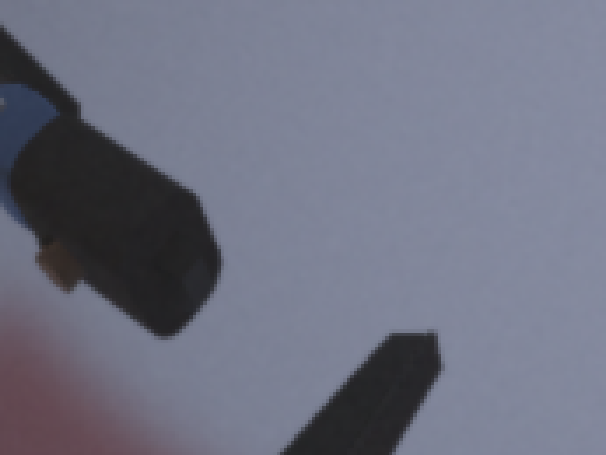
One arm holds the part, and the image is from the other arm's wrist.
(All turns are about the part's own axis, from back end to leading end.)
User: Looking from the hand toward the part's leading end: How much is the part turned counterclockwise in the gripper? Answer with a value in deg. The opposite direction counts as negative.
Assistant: -19

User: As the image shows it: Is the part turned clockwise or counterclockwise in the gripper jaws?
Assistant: Counterclockwise
